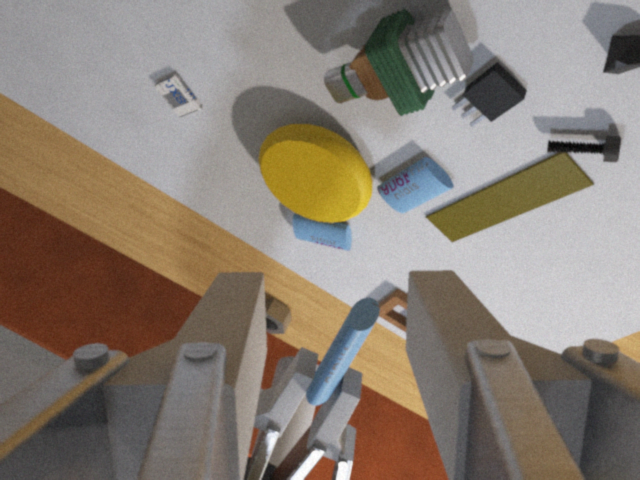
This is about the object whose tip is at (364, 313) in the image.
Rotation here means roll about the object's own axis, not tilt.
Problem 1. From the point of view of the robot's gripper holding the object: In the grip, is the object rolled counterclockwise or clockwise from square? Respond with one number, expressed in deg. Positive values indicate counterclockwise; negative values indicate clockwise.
16

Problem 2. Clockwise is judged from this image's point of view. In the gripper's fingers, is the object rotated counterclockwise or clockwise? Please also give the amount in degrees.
16 deg clockwise
